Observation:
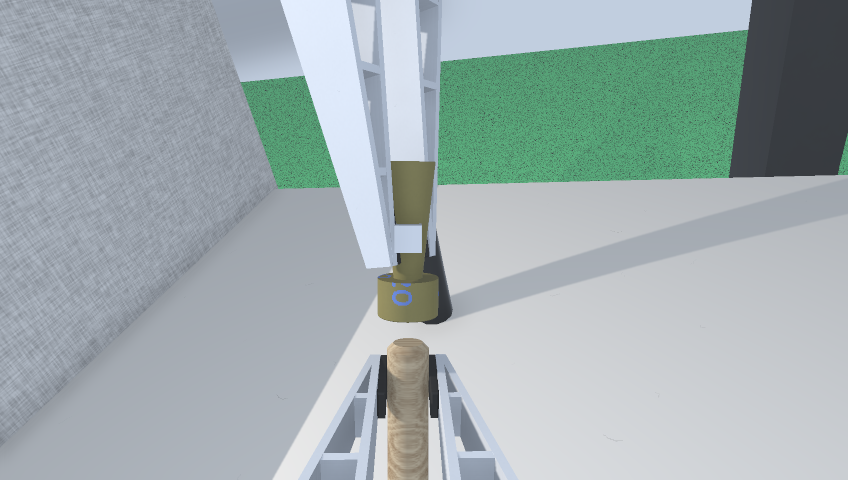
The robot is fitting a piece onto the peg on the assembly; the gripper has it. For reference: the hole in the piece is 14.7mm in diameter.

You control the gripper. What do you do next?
It's lined up and straight, so push it straight on.
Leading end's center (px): x=407, y=314
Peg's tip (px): x=407, y=342
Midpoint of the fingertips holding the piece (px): x=402, y=261
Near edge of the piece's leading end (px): x=407, y=323
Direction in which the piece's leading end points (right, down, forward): [0.00, 0.99, 0.12]
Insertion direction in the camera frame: [0.00, 0.99, 0.12]
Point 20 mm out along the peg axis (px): x=407, y=281
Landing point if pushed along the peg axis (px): x=407, y=342
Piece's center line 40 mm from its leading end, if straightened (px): x=407, y=189
